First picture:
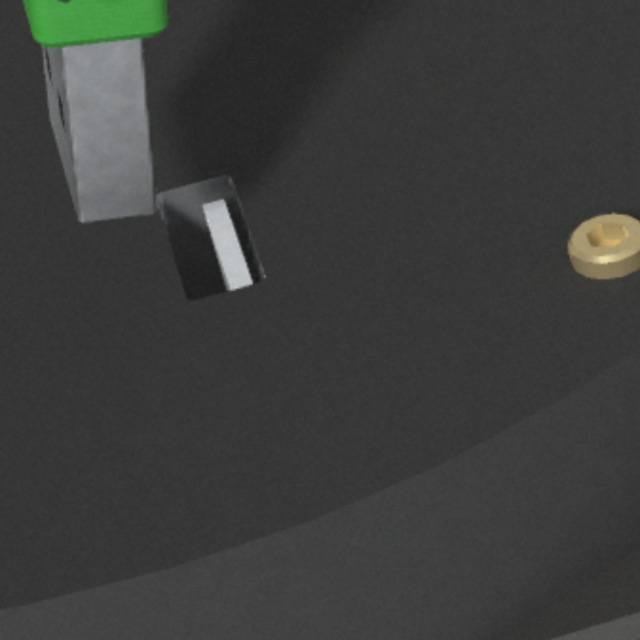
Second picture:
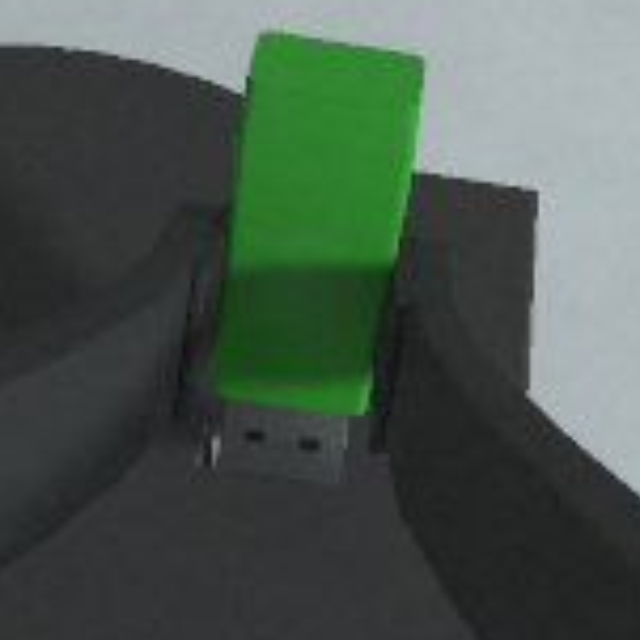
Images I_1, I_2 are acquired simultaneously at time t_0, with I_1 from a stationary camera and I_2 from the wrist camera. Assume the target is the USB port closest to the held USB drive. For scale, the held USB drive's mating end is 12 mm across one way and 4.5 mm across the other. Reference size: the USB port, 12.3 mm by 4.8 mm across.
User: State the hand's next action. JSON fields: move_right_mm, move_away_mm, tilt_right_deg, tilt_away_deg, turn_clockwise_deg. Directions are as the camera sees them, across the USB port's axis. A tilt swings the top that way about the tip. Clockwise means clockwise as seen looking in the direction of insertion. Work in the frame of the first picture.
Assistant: {"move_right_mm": 4.7, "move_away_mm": 2.5, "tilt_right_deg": -10, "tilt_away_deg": 0, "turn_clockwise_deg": 0}
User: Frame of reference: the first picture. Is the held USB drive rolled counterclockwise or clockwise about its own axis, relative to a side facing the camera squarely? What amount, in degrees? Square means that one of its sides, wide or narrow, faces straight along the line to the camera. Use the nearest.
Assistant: Counterclockwise, 6°
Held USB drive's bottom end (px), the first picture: (103, 166)
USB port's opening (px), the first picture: (209, 236)
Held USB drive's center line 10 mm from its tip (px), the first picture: (88, 15)
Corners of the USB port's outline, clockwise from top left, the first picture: (153, 194), (229, 173), (267, 280), (187, 302)
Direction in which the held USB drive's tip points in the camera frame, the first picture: [-0.06, 0.79, 0.61]
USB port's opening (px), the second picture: (258, 453)
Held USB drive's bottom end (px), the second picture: (279, 459)
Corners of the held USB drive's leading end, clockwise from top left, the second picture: (223, 432), (342, 450), (337, 487), (215, 468)
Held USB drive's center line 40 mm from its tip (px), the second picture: (325, 153)
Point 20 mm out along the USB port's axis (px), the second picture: (270, 349)
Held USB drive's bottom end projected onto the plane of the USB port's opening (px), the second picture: (274, 499)
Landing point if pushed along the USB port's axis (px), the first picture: (138, 280)
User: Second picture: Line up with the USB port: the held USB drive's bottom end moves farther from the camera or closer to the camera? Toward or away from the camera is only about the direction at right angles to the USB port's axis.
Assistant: Farther
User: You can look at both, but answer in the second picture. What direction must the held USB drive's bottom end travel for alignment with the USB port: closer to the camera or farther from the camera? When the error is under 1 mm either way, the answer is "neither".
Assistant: Farther
